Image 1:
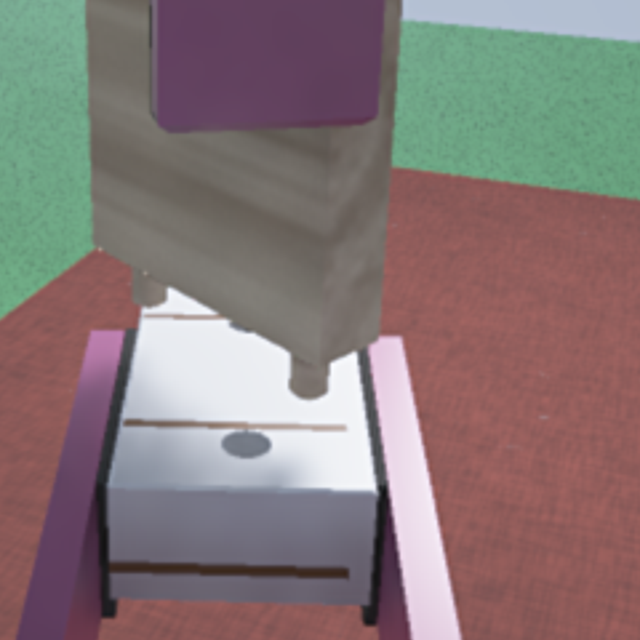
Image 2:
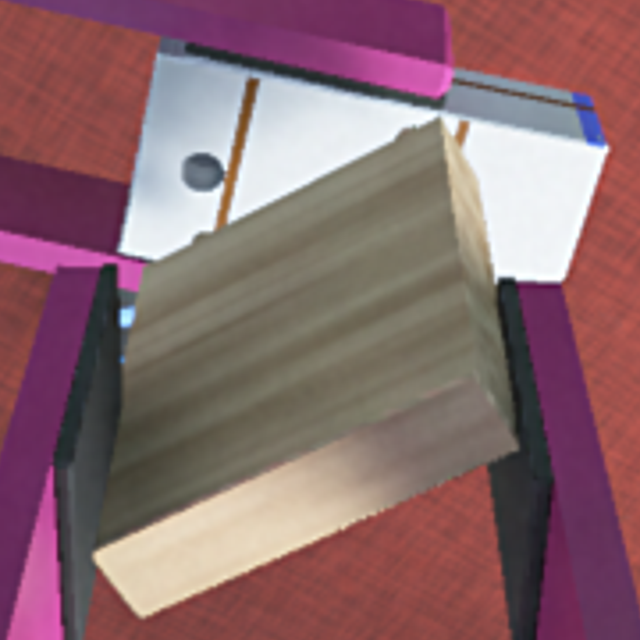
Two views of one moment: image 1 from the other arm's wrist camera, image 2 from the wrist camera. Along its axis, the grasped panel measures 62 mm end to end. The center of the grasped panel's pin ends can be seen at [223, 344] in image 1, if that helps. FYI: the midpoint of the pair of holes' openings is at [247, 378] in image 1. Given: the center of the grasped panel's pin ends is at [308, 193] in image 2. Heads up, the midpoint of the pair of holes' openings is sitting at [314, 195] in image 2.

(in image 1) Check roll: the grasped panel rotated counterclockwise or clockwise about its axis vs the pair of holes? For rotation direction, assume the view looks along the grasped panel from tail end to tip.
counterclockwise

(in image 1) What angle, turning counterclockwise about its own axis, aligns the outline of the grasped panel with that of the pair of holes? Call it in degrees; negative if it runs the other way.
-42.7

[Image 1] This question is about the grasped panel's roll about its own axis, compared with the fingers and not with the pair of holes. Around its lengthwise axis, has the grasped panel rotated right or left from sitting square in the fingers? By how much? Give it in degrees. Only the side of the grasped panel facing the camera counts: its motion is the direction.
right, 31.6°
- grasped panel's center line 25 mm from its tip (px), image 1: [226, 160]
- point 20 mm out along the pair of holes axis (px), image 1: [251, 238]
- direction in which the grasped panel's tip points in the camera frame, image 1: [-0.02, 0.92, 0.39]
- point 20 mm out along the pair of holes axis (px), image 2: [313, 272]
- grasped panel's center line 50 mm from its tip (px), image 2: [302, 425]
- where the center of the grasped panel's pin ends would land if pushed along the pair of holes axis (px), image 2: [309, 173]
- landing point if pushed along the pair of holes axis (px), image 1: [223, 383]
